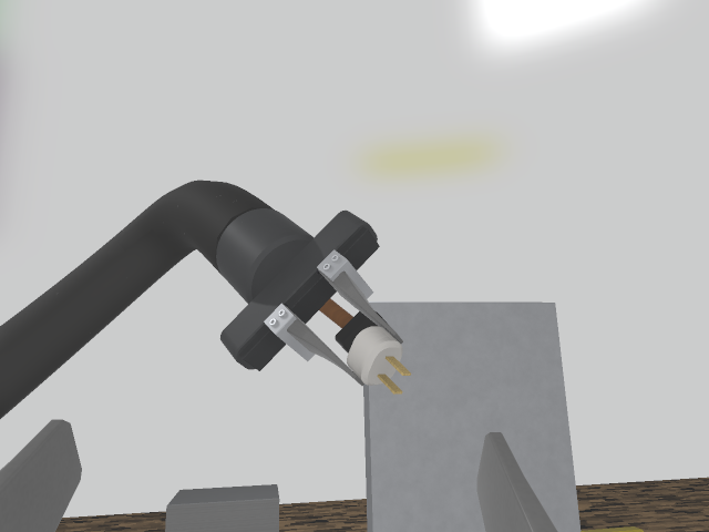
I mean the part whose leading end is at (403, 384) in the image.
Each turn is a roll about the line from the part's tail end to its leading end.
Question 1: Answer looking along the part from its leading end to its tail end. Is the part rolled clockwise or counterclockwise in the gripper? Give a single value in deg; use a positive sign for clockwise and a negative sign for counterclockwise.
-31
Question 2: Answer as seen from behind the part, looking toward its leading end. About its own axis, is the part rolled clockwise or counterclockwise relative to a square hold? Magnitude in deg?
31° clockwise
